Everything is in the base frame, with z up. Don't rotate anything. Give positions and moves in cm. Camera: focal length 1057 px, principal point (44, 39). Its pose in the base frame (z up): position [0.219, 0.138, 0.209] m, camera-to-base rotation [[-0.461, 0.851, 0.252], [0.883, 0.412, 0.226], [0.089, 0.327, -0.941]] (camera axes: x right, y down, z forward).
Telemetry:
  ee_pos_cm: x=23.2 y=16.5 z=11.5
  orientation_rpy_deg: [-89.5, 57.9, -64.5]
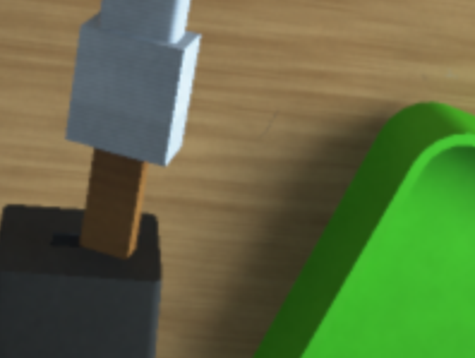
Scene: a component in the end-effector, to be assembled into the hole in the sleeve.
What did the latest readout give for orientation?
[-89.5, 57.9, -64.5]
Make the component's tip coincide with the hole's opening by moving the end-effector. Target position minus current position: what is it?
x=0.1 y=-0.2 z=-0.2
